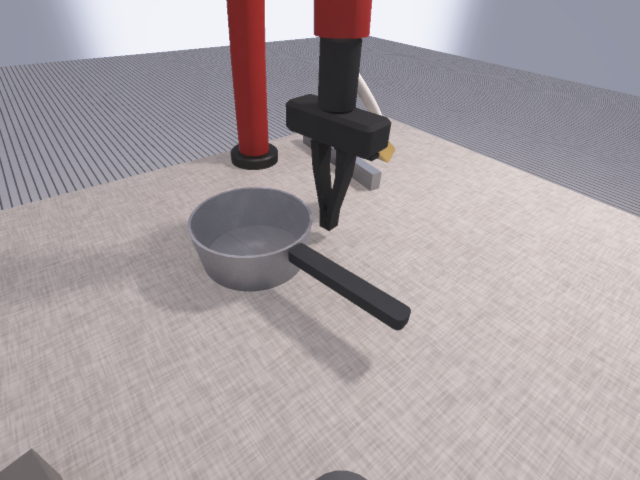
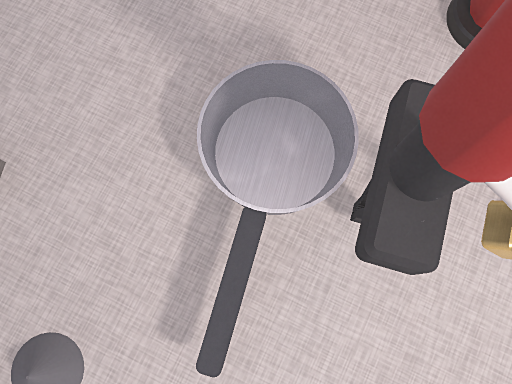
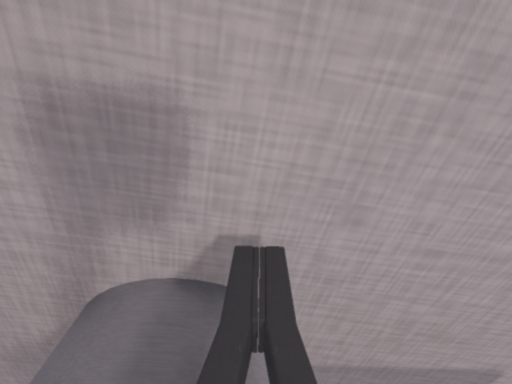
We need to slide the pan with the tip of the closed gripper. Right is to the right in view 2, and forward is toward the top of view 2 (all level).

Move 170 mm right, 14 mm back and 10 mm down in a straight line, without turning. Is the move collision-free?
No
